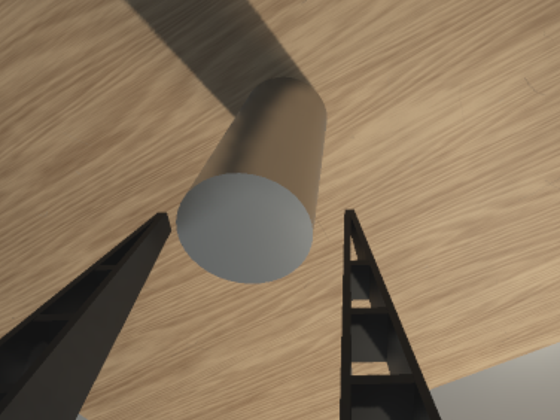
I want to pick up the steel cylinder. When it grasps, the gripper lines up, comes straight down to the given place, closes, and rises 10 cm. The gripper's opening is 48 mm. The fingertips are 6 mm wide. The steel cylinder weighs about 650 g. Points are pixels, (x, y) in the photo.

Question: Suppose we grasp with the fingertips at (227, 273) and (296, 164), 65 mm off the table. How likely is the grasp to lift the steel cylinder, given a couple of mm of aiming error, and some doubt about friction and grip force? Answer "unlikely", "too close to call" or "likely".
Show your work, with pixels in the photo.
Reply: Way in: a finger hits the steel cylinder at (287, 187).
Answer: unlikely
